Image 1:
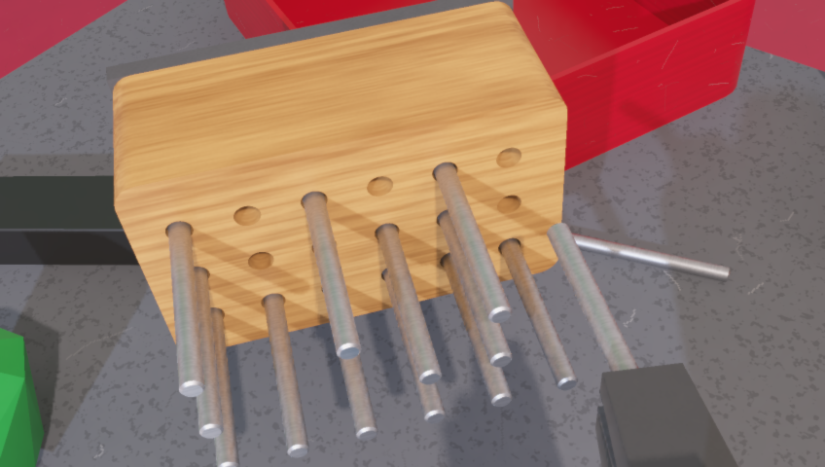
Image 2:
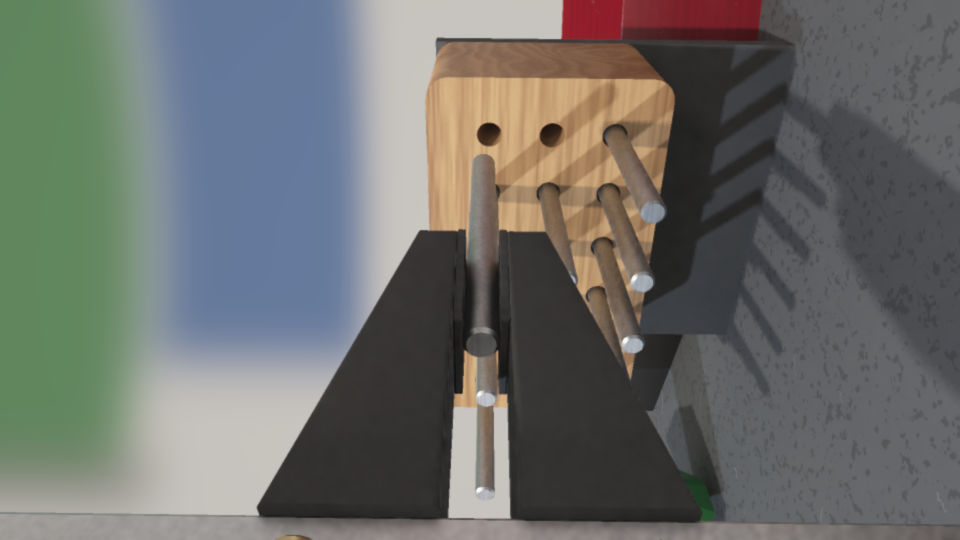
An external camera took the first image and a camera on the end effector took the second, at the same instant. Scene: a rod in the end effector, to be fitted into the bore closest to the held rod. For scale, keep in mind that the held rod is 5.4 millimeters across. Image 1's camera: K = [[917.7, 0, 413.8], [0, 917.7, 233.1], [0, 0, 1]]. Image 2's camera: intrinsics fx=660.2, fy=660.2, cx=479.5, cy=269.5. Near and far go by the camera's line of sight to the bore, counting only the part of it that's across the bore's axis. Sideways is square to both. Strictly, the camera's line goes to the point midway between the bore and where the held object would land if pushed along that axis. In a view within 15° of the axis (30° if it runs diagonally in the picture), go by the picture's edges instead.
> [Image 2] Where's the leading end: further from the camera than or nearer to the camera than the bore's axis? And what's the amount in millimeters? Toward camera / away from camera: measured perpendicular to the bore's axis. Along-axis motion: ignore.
Nearer, 2.8 mm
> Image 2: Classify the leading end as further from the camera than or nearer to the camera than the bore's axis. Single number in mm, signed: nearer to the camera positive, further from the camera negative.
2.8
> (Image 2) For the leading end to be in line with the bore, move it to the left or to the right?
Right
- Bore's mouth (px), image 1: (508, 157)
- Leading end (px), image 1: (556, 229)
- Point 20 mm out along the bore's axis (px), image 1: (533, 210)
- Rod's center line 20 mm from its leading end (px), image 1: (587, 292)
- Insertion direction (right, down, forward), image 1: [-0.23, -0.70, 0.68]
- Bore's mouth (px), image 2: (489, 134)
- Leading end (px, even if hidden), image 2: (483, 163)
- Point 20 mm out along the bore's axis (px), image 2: (489, 161)
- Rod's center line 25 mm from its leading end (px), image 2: (482, 209)
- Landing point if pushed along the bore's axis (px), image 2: (483, 124)
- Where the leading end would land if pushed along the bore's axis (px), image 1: (519, 151)
